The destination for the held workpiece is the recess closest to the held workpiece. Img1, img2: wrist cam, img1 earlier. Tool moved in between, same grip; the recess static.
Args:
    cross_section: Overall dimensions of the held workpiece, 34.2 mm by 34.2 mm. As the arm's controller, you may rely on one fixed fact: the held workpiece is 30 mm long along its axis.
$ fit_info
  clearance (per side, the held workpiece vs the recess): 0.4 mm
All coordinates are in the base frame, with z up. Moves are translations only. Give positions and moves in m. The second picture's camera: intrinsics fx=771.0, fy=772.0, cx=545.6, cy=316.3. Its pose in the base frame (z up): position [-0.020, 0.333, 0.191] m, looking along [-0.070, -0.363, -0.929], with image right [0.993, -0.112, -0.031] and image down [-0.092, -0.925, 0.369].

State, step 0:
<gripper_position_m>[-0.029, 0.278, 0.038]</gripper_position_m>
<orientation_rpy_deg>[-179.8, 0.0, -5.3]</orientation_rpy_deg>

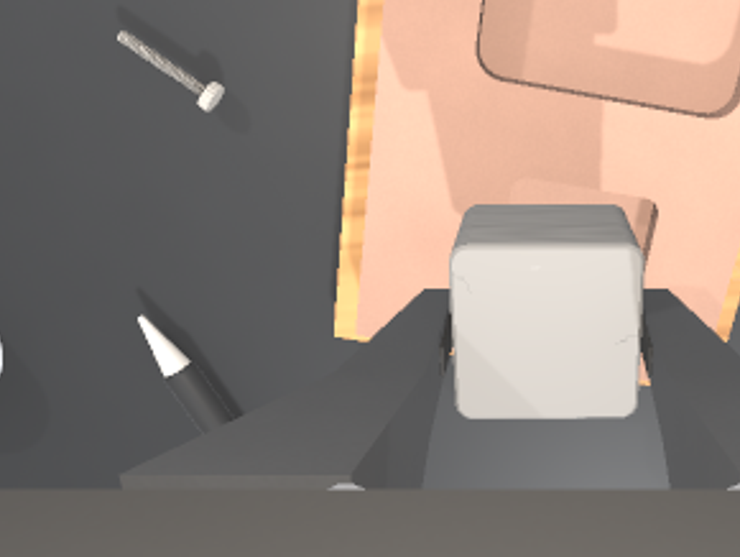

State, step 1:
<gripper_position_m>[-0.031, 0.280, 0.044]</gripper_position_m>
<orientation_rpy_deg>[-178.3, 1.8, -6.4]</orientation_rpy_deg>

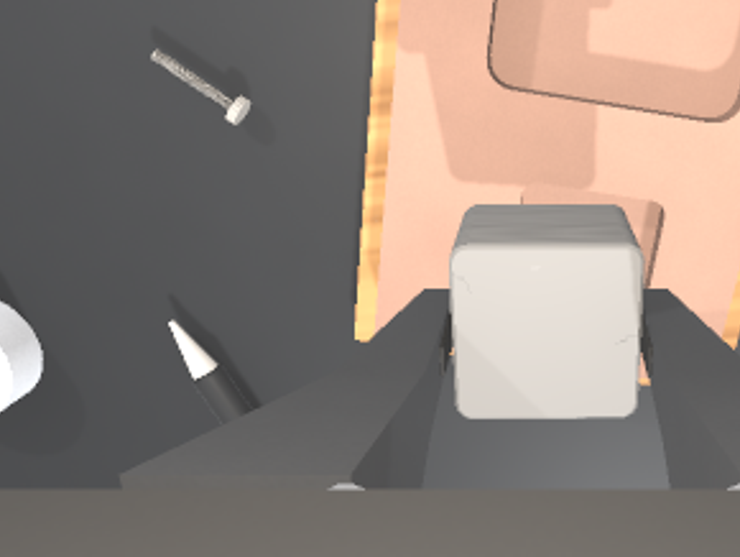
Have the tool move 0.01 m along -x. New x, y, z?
[-0.041, 0.280, 0.044]
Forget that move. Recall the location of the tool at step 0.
[-0.029, 0.278, 0.038]
